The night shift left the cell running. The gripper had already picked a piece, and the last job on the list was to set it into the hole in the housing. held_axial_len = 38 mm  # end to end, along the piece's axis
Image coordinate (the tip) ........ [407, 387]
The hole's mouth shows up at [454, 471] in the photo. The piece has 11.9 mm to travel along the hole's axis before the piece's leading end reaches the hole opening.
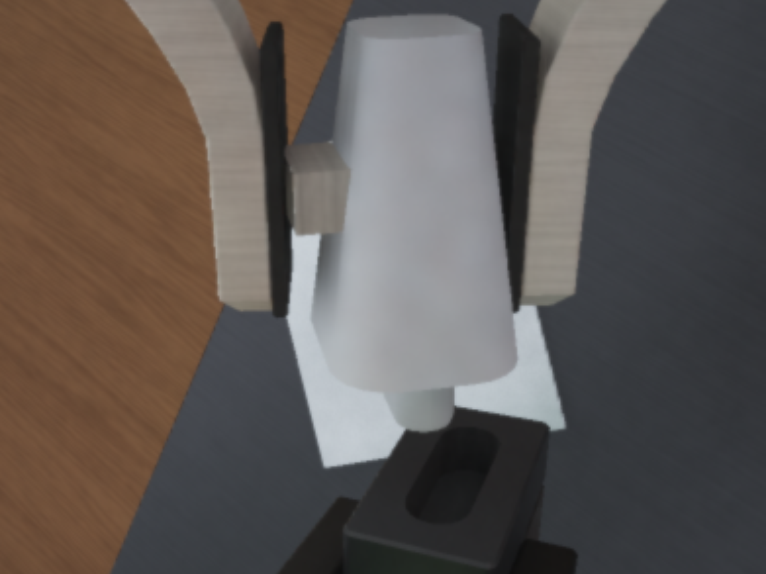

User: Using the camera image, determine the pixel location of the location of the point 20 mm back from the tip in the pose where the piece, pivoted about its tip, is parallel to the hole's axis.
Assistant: [411, 212]
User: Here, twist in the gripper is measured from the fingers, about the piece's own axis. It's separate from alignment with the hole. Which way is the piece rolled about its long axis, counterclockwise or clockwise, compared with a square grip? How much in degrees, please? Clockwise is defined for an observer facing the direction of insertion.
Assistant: 10° counterclockwise
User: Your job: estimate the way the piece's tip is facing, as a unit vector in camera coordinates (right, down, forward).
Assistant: [0.04, 0.89, 0.46]
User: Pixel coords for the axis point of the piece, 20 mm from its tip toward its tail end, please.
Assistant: [409, 212]
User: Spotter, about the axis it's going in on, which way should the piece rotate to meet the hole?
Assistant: Clockwise
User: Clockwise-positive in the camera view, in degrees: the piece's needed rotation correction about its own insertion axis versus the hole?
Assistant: 32°
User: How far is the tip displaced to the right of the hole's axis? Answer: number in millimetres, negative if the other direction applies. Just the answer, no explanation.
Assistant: -5.5
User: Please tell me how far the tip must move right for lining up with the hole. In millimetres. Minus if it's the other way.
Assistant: 5.5
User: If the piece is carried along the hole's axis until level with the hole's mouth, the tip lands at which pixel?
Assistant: [405, 478]
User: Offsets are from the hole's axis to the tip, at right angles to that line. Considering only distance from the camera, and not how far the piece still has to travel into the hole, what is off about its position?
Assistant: It is too close to the camera
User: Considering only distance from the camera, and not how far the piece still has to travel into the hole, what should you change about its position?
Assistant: Move it farther from the camera
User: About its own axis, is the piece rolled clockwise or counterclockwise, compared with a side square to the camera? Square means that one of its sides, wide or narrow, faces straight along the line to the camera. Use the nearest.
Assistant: counterclockwise
